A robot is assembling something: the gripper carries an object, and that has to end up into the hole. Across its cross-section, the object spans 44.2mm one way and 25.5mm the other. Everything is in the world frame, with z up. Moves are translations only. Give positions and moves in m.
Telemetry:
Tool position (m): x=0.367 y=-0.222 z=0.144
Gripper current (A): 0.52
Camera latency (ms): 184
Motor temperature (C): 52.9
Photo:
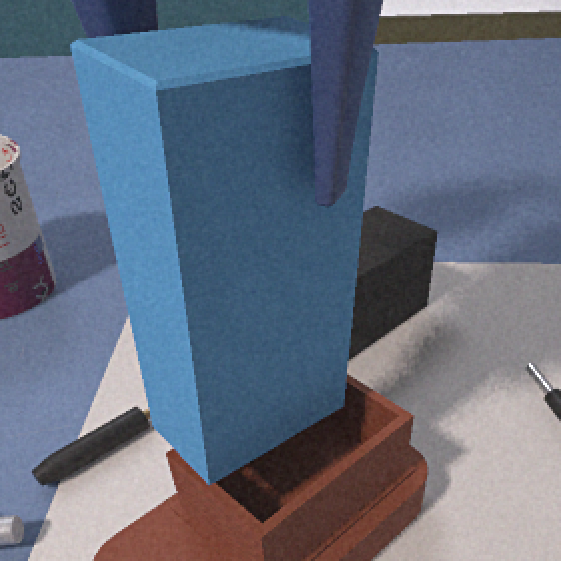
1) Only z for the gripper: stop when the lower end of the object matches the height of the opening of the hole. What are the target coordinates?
x=0.367 y=-0.222 z=0.142
